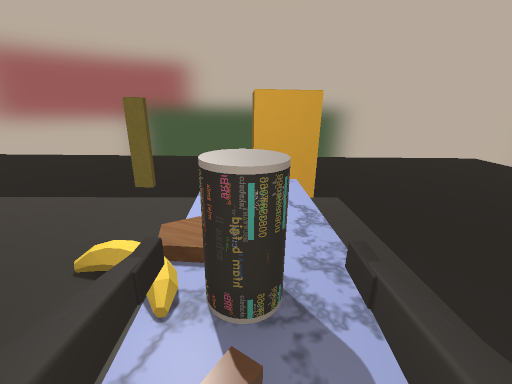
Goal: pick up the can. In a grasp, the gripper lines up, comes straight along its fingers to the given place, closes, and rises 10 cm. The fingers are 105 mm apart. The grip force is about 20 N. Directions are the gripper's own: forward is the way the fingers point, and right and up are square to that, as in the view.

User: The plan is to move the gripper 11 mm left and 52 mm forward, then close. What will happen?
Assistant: It's held firmly, and lifts cleanly.
